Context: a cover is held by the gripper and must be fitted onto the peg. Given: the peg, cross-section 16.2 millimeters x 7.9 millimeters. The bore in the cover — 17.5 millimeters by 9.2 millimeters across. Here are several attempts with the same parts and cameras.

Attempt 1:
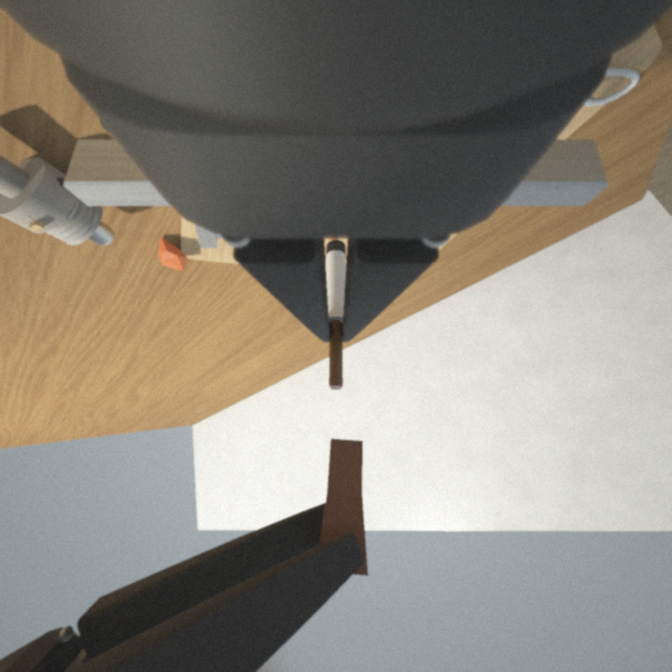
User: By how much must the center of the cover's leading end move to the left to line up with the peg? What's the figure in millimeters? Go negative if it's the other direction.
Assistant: 4.7
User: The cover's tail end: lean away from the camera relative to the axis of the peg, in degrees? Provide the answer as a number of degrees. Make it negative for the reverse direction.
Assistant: -10.3
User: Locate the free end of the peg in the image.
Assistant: (336, 388)

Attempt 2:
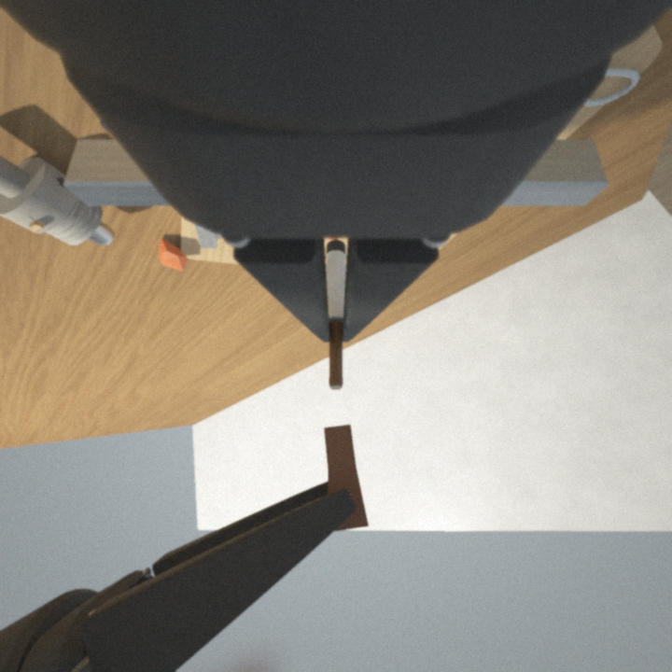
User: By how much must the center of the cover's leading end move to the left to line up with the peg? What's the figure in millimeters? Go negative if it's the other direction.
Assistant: 0.7
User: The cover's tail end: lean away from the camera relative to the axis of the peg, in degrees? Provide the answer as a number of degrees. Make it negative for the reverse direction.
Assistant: -2.0
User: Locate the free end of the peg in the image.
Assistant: (336, 388)

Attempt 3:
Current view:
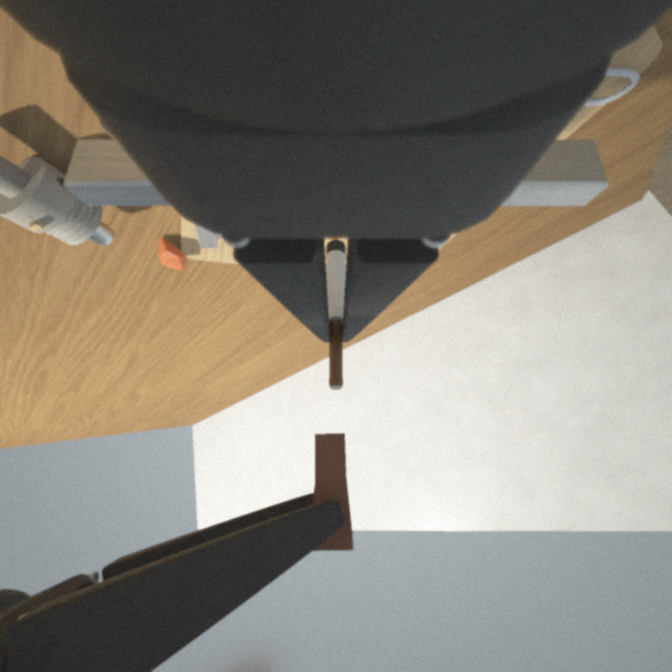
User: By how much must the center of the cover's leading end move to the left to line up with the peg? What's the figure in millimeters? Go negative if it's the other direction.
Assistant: -2.6
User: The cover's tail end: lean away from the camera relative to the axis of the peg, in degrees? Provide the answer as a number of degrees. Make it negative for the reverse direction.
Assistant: -0.2
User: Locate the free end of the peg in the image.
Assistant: (336, 388)

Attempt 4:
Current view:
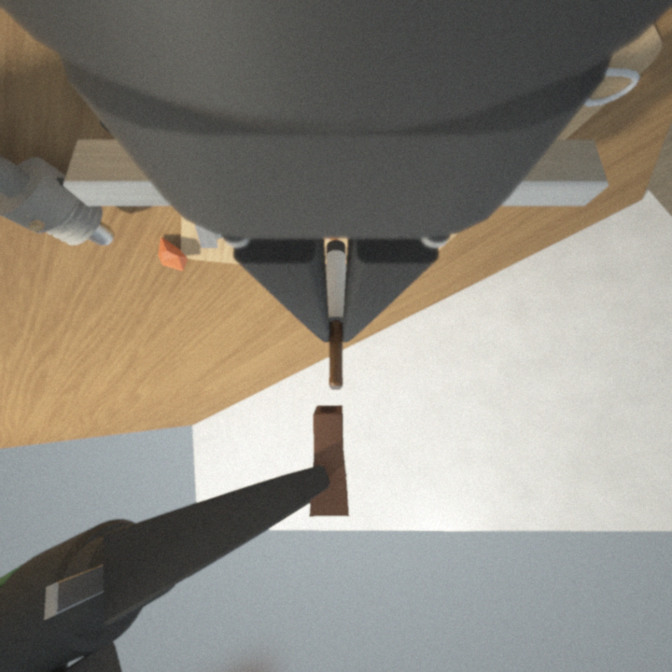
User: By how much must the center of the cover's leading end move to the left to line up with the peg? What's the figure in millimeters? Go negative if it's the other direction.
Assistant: -3.8
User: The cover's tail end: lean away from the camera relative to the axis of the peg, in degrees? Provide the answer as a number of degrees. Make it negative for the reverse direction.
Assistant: 17.8
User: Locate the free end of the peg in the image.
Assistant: (336, 388)
